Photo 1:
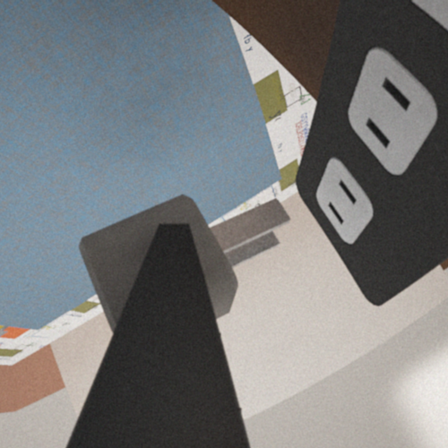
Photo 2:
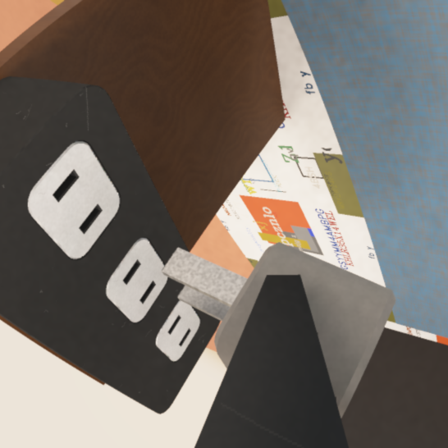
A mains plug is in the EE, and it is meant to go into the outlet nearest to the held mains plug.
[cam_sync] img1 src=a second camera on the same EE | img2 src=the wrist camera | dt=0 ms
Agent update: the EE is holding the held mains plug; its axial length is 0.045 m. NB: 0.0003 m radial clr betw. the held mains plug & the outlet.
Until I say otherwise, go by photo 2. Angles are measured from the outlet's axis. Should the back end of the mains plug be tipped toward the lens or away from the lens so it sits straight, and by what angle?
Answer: Toward the lens, 3°
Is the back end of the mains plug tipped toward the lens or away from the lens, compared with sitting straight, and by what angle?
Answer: Away from the lens, 3°
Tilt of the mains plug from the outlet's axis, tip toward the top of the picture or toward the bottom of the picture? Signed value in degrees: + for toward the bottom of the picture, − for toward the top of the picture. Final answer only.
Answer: -1
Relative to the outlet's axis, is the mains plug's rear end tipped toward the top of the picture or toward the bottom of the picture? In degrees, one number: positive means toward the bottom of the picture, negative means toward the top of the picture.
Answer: +1
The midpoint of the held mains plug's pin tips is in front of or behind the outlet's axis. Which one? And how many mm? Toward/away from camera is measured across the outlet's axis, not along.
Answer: behind, 12 mm
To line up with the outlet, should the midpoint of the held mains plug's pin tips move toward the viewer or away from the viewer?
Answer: toward
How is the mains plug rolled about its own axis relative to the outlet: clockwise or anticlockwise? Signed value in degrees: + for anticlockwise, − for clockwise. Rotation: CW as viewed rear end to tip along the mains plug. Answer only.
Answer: 0
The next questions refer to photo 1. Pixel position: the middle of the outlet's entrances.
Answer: [341, 203]
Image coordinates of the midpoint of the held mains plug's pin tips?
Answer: [278, 222]
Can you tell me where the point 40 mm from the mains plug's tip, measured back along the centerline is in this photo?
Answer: [124, 292]
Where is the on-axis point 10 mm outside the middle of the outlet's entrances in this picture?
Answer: [314, 216]
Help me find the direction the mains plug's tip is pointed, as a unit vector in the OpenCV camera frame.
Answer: [0.91, -0.40, 0.11]
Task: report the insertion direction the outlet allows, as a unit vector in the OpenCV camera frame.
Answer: [0.90, -0.42, 0.06]
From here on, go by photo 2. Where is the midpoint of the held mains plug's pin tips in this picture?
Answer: [177, 274]
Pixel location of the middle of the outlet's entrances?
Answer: [78, 203]
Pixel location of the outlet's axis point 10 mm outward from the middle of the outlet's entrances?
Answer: [107, 214]
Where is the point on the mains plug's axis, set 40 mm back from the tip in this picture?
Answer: [344, 353]
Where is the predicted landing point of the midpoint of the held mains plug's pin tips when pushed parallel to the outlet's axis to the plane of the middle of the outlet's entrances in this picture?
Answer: [99, 238]
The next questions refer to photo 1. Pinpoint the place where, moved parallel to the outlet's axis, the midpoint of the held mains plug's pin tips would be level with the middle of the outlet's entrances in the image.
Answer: [357, 182]
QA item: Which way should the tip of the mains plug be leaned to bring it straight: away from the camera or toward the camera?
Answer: The tip should be leaned 3° toward the camera.
